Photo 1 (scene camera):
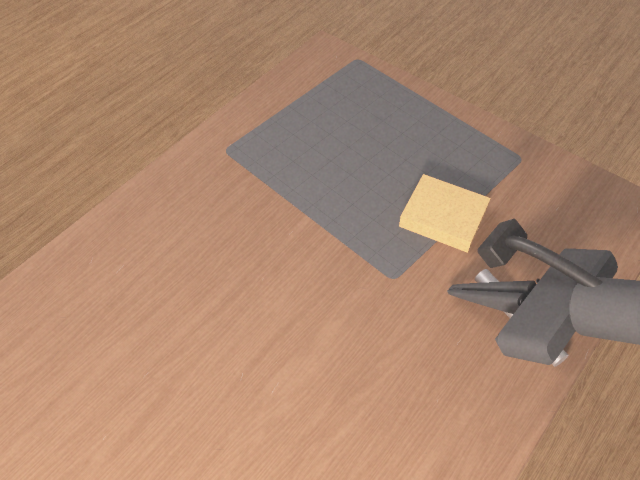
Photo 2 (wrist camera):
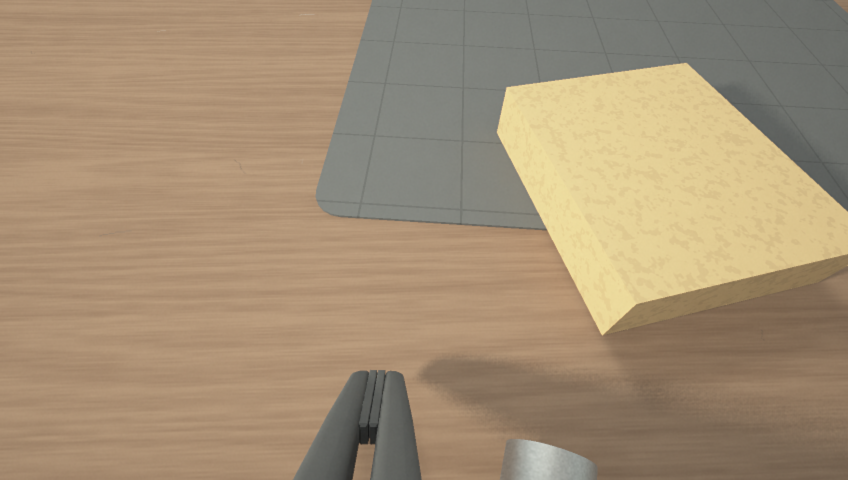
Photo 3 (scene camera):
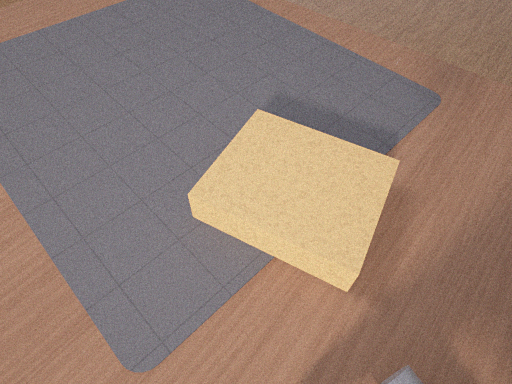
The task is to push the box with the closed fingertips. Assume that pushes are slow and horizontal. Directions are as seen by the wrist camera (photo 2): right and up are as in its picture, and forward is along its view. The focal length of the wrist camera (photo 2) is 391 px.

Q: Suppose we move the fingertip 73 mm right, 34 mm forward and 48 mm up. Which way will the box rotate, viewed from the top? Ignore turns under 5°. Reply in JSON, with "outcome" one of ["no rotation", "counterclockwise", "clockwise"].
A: {"outcome": "no rotation"}

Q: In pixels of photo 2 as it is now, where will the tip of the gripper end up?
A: (602, 204)
